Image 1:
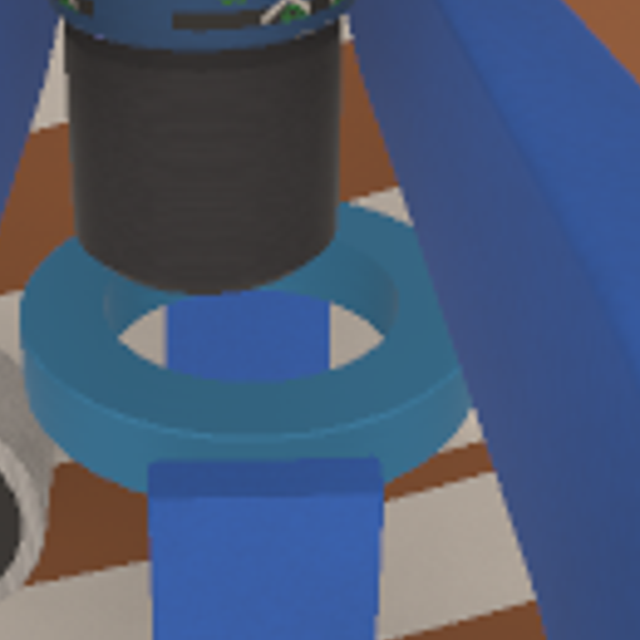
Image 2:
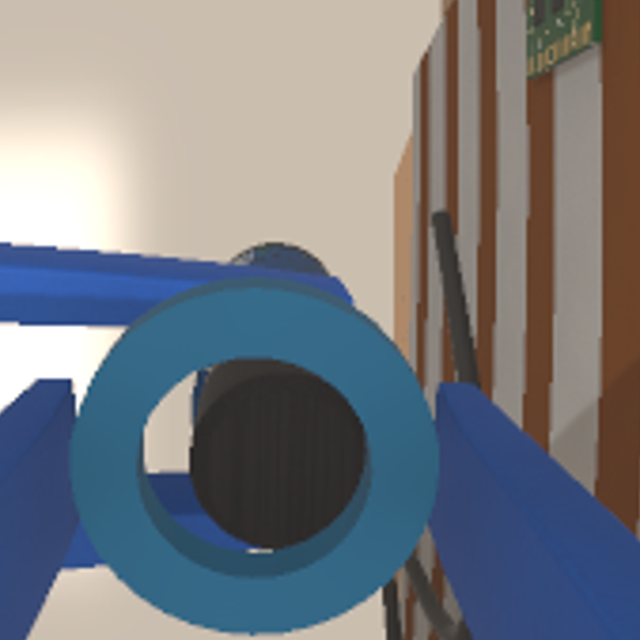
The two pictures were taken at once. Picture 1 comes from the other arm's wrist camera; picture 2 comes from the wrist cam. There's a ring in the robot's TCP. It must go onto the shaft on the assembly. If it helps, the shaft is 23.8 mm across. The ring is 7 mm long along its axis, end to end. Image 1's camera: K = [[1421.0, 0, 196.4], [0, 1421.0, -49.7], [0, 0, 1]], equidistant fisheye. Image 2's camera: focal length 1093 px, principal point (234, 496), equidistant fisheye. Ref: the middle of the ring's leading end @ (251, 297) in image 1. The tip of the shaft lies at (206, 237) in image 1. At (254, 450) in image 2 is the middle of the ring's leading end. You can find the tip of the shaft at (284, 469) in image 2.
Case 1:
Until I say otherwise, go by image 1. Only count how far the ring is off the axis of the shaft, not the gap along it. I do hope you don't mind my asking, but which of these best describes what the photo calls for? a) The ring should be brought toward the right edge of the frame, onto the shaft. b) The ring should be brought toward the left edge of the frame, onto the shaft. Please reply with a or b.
b
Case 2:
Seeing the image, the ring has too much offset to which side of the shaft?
The right
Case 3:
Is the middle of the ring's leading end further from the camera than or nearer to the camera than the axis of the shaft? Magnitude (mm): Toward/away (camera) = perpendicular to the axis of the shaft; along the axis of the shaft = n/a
nearer, 4 mm
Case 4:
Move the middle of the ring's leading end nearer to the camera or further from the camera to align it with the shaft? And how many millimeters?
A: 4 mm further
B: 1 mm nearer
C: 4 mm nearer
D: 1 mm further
A
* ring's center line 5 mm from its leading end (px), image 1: (251, 343)
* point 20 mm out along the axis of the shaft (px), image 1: (208, 414)
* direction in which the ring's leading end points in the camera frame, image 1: [-0.02, -0.95, -0.31]
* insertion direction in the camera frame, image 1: [-0.02, -0.95, -0.31]
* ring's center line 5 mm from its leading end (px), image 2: (254, 464)
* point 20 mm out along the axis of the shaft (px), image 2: (287, 535)
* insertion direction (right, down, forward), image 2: [0.02, -0.37, 0.93]
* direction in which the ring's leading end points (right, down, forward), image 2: [0.02, -0.37, 0.93]
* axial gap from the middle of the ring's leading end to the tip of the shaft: 4 mm
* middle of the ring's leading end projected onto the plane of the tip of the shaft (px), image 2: (254, 438)
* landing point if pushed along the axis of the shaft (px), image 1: (251, 257)
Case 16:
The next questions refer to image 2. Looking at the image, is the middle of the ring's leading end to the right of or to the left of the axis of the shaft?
left
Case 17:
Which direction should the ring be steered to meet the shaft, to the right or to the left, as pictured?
It should be steered to the right.
